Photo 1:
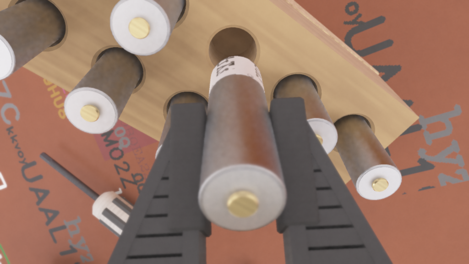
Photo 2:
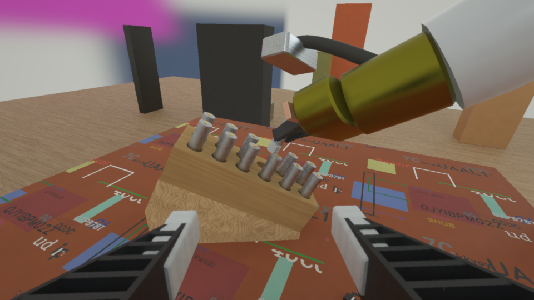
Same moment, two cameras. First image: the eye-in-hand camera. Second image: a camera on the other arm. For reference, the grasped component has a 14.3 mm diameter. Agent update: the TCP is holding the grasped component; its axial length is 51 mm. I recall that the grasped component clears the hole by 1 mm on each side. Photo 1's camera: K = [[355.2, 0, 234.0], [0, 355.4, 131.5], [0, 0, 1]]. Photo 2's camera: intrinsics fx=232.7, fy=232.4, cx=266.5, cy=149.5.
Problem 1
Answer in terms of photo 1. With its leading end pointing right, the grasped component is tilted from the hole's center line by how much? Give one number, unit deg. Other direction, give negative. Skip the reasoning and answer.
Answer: 0
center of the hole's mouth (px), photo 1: (232, 52)
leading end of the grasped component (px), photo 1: (236, 80)
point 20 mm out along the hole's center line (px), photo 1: (234, 75)
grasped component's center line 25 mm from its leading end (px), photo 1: (238, 124)
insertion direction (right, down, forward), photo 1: [-0.02, -0.52, 0.85]
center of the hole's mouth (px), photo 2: (262, 165)
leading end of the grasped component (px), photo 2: (271, 151)
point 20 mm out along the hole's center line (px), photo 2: (270, 152)
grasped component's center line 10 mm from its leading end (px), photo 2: (275, 144)
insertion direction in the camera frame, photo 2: [-0.49, 0.81, 0.33]
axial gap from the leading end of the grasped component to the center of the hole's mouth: 22.0 mm
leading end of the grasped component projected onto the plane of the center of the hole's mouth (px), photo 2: (263, 165)
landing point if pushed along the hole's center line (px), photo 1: (234, 54)
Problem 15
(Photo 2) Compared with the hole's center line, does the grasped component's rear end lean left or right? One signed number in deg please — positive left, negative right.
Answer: 0
